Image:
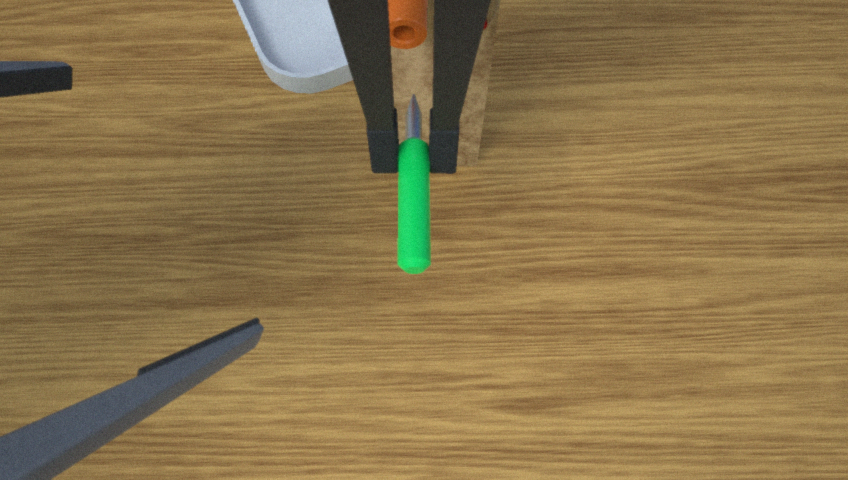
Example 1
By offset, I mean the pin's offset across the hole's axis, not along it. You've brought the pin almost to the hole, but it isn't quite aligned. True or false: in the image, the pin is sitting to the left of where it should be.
False

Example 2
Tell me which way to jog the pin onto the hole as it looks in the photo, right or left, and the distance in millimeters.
Left, 3.4 millimeters

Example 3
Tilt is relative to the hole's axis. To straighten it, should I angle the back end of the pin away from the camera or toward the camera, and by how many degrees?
Away from the camera, 2 degrees

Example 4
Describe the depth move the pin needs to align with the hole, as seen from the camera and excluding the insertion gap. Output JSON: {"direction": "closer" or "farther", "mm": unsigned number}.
{"direction": "closer", "mm": 14.7}

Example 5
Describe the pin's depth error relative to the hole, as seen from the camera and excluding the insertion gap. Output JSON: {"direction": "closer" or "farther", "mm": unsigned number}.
{"direction": "farther", "mm": 14.7}
